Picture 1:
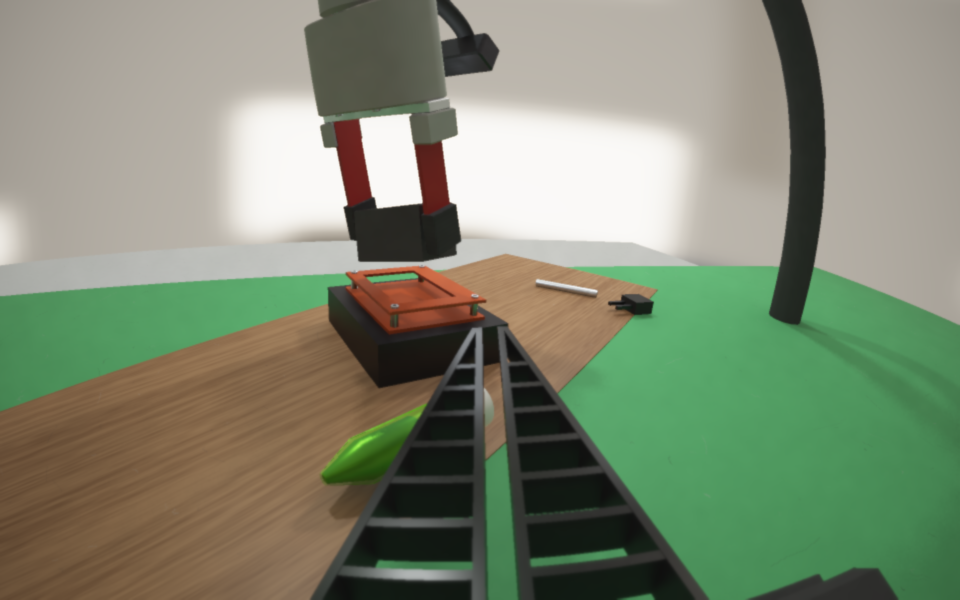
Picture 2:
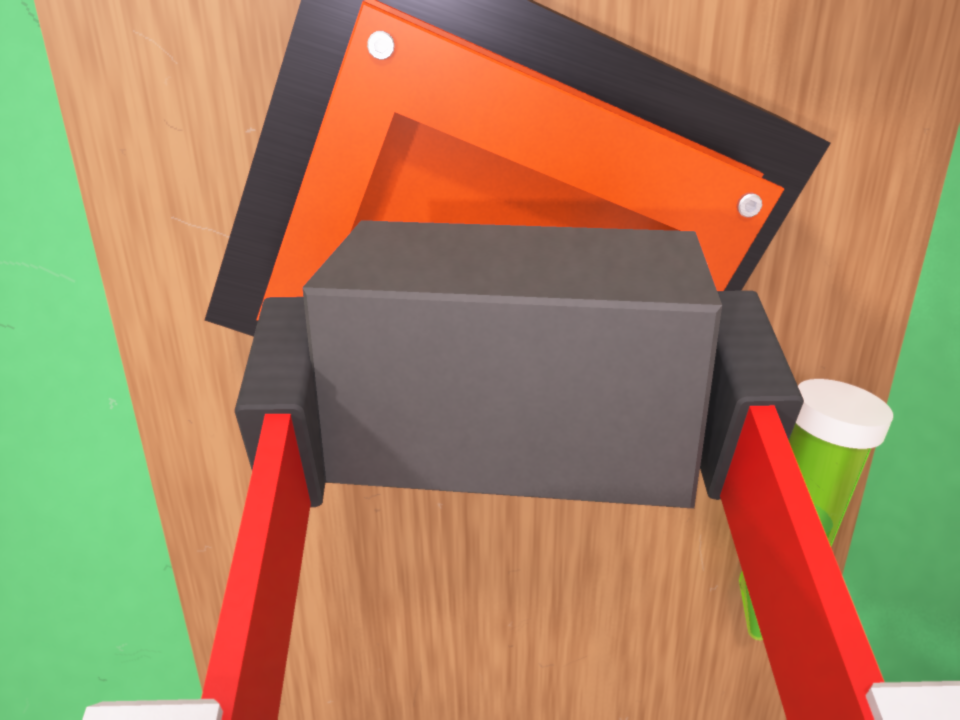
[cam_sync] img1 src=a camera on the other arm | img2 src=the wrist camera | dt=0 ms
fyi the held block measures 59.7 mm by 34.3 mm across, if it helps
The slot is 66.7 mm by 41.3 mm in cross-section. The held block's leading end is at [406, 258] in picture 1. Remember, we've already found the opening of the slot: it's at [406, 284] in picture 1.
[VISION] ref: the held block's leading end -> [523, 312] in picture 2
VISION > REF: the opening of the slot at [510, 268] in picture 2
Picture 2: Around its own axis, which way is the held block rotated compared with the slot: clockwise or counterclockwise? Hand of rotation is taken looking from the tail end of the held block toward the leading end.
Counterclockwise

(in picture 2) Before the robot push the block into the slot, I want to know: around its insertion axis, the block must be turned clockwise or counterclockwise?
Clockwise

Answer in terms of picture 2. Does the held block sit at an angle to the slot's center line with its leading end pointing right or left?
Right

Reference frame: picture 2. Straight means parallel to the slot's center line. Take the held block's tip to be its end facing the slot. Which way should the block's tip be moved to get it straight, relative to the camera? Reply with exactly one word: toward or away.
toward

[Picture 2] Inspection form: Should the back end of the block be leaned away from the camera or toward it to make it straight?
The back end should be leaned 4.4° away from the camera.

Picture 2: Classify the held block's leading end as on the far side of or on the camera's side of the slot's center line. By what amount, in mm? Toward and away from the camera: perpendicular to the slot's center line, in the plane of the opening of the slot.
Far side, 1.5 mm

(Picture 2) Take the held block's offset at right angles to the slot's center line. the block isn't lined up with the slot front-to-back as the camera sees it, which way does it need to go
forward, toward the camera

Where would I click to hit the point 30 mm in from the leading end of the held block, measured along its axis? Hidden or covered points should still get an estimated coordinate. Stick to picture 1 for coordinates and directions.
[402, 214]

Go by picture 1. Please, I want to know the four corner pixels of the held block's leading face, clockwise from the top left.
[359, 262], [392, 256], [455, 255], [422, 261]

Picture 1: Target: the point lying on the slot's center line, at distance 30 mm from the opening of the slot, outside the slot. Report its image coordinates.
[408, 241]

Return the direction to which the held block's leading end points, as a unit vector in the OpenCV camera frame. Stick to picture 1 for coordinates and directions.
[0.06, 0.98, 0.20]

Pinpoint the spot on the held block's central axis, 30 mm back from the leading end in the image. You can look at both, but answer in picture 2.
[507, 387]

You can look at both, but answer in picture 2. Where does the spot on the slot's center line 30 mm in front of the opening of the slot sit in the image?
[528, 331]

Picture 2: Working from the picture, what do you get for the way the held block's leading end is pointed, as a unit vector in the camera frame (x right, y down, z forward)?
[0.13, -0.44, 0.89]

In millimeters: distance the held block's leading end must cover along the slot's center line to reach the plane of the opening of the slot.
18.7 mm

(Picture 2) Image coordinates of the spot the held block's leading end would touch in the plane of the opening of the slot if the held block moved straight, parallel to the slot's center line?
[512, 275]

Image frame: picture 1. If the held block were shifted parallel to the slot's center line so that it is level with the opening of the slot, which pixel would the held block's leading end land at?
[405, 285]

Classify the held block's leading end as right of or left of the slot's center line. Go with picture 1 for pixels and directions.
Left

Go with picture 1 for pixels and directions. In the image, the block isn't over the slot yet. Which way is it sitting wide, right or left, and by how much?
Left, 0.7 mm
